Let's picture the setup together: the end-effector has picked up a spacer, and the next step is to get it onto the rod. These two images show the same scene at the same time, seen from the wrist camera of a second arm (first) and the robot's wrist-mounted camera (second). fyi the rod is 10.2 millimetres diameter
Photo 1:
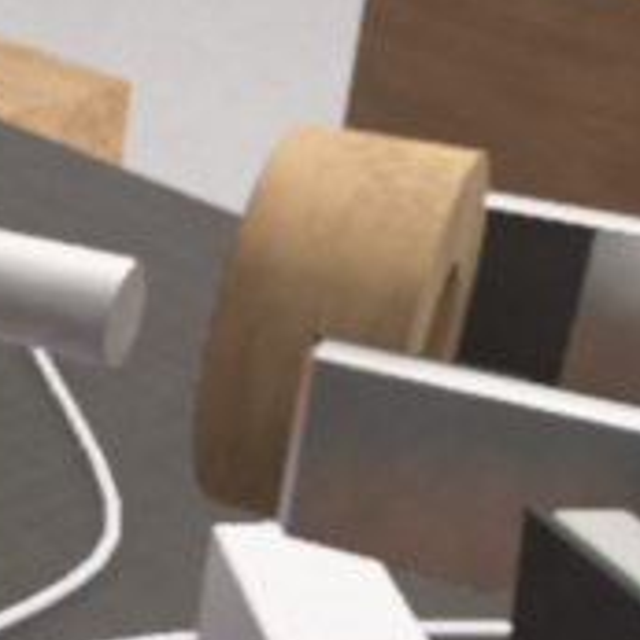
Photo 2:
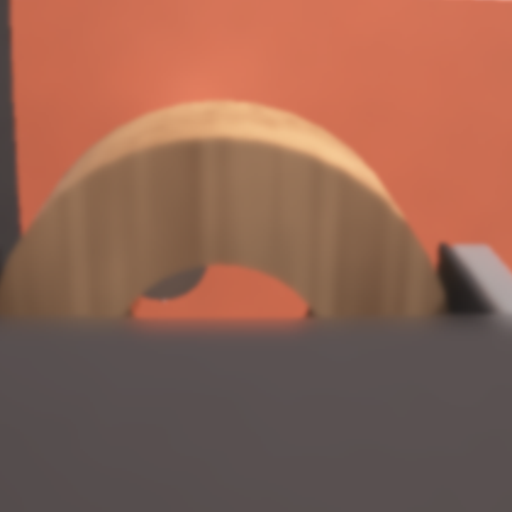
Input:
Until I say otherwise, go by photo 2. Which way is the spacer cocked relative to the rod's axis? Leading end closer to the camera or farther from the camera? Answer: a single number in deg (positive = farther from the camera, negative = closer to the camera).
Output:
0
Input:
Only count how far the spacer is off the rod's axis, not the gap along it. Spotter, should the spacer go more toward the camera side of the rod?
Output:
No
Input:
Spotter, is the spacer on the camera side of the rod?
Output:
Yes
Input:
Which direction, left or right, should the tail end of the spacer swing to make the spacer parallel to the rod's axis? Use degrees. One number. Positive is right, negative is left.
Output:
0
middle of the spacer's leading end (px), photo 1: (257, 315)
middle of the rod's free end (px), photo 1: (125, 314)
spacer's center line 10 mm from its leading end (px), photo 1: (364, 338)
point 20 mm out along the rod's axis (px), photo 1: (338, 363)
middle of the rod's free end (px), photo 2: (160, 255)
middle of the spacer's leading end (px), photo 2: (219, 292)
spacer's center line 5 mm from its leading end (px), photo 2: (219, 313)
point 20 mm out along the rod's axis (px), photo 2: (146, 332)
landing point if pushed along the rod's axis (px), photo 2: (219, 255)
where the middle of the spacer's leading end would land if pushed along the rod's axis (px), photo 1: (148, 291)
